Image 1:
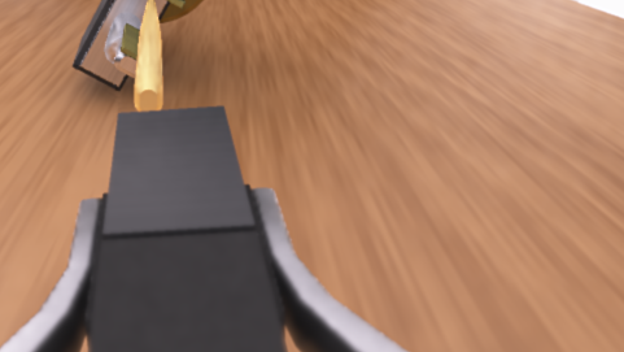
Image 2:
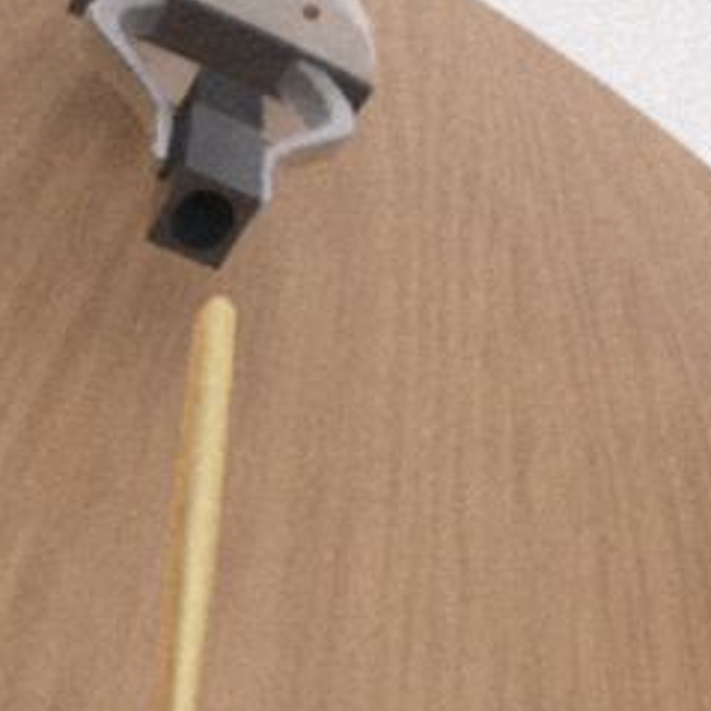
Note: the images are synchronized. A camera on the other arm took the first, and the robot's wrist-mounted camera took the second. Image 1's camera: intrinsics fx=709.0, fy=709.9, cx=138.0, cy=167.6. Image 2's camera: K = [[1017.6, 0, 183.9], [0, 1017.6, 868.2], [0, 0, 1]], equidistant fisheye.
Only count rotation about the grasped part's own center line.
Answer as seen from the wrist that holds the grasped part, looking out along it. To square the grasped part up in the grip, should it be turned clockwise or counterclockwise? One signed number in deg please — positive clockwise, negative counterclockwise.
-30
